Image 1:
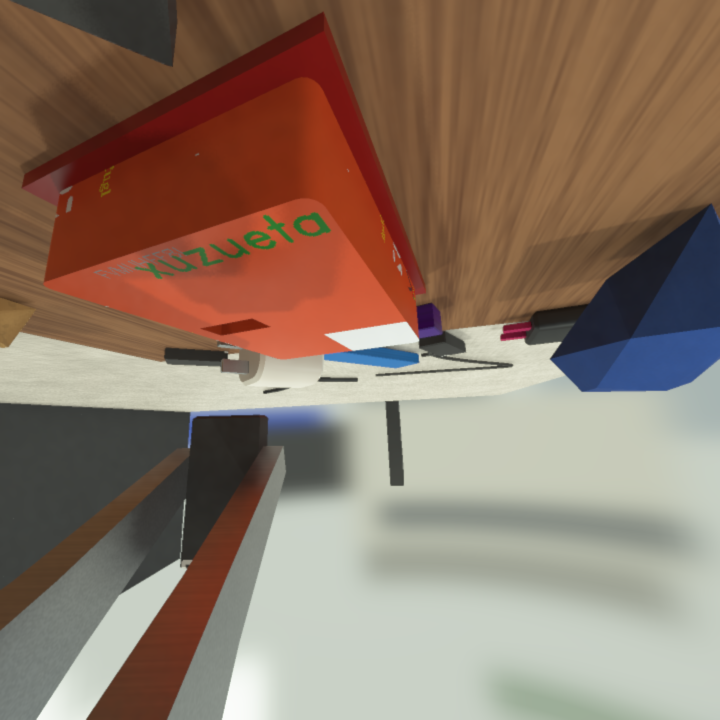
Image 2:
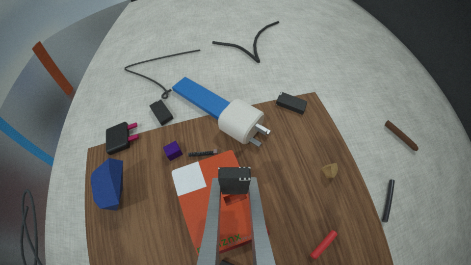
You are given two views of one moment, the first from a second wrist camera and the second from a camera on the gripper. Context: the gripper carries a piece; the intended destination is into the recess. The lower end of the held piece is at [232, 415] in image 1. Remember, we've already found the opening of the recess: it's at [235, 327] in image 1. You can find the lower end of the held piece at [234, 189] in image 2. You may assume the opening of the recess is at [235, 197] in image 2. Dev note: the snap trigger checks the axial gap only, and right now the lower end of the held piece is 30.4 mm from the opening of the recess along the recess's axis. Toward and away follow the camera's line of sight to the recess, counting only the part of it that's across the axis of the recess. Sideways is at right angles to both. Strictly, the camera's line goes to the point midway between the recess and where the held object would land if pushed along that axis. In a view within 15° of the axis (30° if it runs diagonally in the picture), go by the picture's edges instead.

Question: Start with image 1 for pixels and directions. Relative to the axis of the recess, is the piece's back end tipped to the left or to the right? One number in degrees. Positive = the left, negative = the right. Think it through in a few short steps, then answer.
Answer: Tip at [232, 415]
20 mm back along its center line: [228, 478]
If it were straight, that would be at [229, 478]
The difference has a component of 1.1 px to the left
At about 3.41 px/mm, that's 1.1 / 3.41 = 0.3 mm
Its back end leans asin(0.3 / 20) = 1° that way, so its tip points to the right
Final answer: 1
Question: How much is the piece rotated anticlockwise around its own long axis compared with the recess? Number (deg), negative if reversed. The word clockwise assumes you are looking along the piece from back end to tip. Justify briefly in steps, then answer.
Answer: Across its tip, its midline runs from [202, 416] to [261, 414]
Matched to the recess, that would run from [209, 416] to [256, 414]
So it's rolled about 20° clockwise
Final answer: -20
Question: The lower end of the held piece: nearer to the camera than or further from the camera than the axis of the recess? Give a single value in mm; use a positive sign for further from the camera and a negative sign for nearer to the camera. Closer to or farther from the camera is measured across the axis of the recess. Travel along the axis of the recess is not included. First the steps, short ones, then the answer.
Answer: Tip at [232, 415], recess at [235, 327]
Gap along the axis ≈ 30.4 mm
Pushed straight in, it lands at [235, 328]
Its miss has a component of 0.8 px further from the camera
Scale that way ≈ 0.85 px/mm
Offset = 0.8 / 0.85 = 0.9 mm
Final answer: 0.9
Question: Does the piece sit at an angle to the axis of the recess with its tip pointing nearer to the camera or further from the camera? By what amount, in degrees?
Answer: Nearer, 1°
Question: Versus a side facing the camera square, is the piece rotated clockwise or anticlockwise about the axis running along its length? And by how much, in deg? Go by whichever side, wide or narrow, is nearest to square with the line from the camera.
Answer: Anticlockwise, 22°
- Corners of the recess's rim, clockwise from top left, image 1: [199, 328], [252, 318], [271, 326], [221, 335]
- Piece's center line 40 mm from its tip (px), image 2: [234, 175]
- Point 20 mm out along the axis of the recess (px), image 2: [234, 193]
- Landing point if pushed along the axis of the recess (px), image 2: [235, 196]
